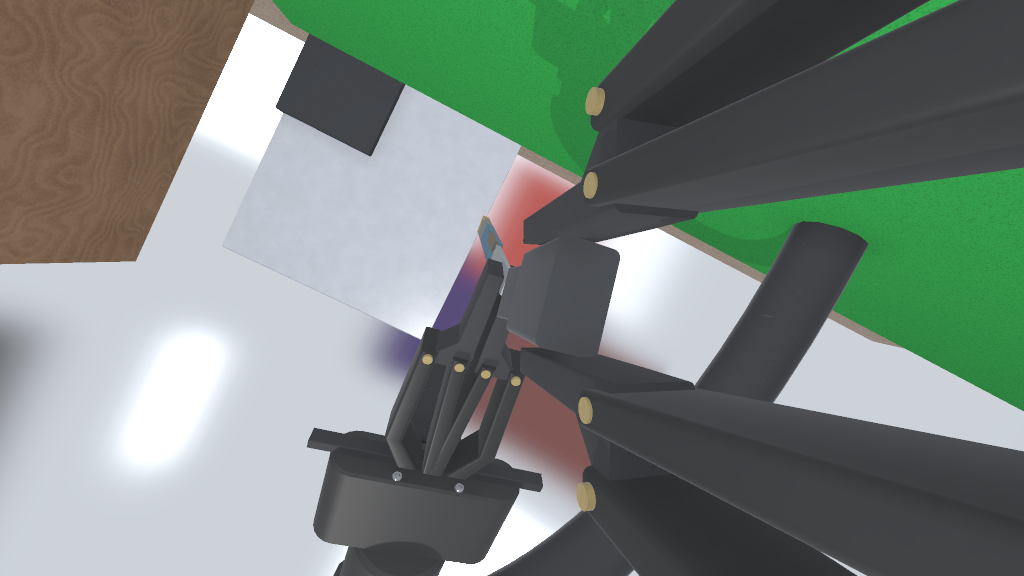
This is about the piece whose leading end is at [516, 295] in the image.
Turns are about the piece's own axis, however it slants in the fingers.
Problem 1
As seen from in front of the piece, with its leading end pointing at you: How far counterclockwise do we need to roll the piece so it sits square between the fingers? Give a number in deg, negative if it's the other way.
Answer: -13.4

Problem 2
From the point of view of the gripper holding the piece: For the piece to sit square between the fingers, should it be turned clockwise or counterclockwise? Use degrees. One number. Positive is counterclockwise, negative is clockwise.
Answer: +13.4
